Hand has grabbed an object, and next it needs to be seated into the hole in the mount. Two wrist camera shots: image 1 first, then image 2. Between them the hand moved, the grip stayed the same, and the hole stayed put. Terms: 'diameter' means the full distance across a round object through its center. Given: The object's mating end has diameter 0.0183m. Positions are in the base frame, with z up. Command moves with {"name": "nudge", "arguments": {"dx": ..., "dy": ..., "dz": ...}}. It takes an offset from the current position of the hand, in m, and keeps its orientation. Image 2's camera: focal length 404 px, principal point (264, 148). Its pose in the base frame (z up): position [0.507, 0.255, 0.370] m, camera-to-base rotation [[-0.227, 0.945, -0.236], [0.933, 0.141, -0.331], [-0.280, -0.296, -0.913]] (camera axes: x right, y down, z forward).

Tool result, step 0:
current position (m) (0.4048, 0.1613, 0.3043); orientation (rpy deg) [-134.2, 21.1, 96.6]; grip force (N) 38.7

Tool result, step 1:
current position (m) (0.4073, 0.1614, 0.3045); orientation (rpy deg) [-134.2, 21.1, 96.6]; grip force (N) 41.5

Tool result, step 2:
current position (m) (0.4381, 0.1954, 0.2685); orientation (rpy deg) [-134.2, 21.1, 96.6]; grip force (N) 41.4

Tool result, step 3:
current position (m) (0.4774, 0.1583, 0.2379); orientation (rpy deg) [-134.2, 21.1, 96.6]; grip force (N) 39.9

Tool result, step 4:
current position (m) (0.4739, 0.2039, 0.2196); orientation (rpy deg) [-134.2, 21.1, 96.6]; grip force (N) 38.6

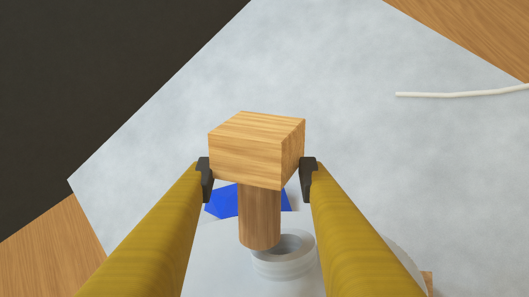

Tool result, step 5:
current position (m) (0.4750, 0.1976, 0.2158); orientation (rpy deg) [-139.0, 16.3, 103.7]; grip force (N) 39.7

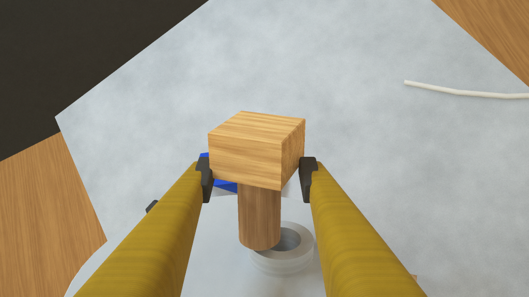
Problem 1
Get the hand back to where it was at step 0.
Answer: {"name": "nudge", "arguments": {"dx": -0.0702, "dy": -0.0363, "dz": 0.0885}}
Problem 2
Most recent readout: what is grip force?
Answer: 39.7 N
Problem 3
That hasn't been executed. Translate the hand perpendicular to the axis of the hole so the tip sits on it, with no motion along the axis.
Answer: {"name": "nudge", "arguments": {"dx": -0.0051, "dy": 0.0072, "dz": -0.0063}}
